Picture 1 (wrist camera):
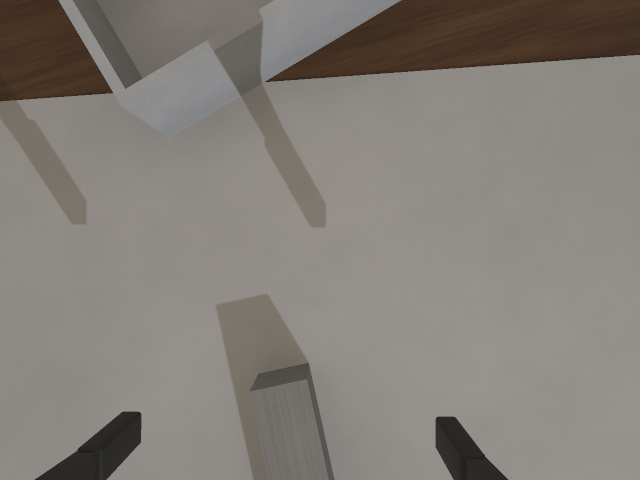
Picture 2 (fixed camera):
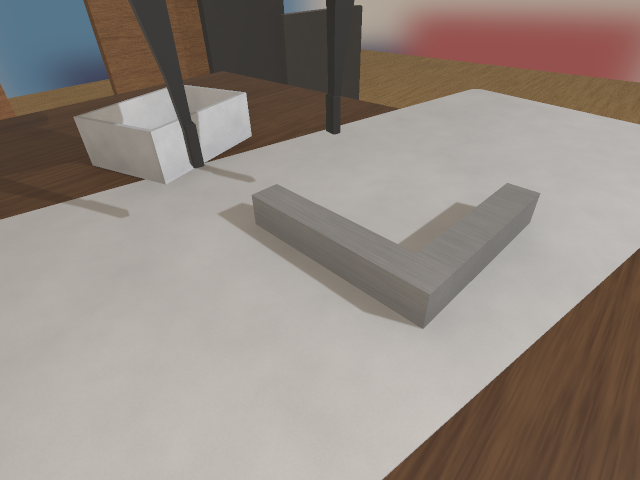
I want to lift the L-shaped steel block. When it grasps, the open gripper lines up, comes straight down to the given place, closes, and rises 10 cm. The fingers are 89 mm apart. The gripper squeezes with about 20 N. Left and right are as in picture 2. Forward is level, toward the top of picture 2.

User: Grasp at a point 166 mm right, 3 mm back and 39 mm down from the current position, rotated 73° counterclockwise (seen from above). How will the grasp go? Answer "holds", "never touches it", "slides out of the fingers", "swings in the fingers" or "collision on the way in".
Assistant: slides out of the fingers
